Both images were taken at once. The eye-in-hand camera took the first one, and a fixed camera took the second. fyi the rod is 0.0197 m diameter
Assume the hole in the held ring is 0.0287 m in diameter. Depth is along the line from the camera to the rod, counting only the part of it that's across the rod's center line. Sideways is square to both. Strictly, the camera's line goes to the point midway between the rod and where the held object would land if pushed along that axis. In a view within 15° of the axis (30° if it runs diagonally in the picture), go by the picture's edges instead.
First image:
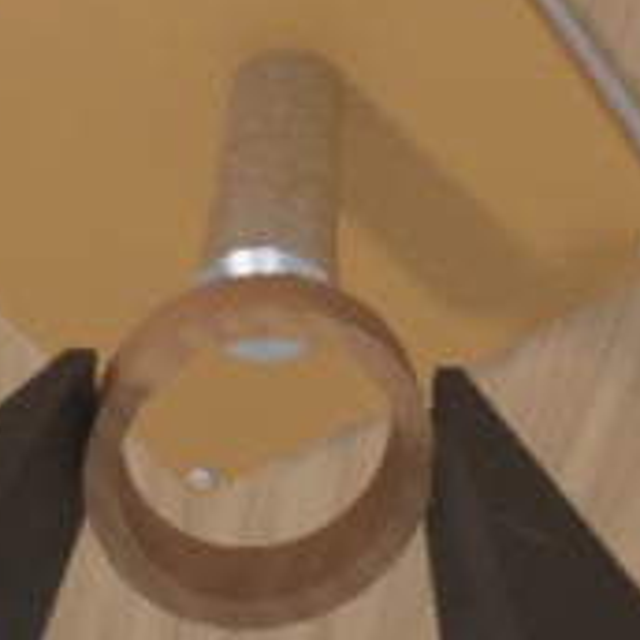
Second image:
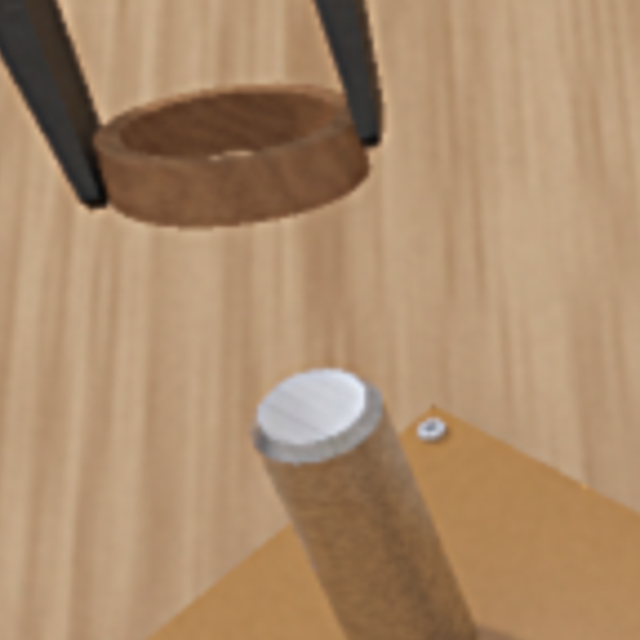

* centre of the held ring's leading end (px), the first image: (258, 425)
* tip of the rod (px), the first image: (263, 317)
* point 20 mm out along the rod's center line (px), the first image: (251, 437)
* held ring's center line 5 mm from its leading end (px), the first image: (261, 452)
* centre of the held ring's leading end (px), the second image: (242, 183)
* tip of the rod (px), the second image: (311, 406)
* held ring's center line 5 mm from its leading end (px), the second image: (234, 148)
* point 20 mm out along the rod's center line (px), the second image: (264, 299)
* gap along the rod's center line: 30 mm
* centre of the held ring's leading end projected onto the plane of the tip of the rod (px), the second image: (312, 347)
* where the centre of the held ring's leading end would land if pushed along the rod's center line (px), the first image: (275, 239)
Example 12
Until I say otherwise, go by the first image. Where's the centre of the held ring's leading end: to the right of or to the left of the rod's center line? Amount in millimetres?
right, 1 mm
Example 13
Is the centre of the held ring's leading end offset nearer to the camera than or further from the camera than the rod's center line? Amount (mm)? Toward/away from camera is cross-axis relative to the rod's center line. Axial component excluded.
nearer, 13 mm
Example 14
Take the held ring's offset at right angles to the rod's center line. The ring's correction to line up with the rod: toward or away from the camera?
Away
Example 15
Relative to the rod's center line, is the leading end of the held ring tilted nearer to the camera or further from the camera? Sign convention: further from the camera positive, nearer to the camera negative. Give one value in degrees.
17
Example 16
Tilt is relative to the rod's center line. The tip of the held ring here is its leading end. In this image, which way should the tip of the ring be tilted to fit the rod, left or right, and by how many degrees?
Right, 6 degrees
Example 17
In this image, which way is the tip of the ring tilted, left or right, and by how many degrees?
Left, 6 degrees
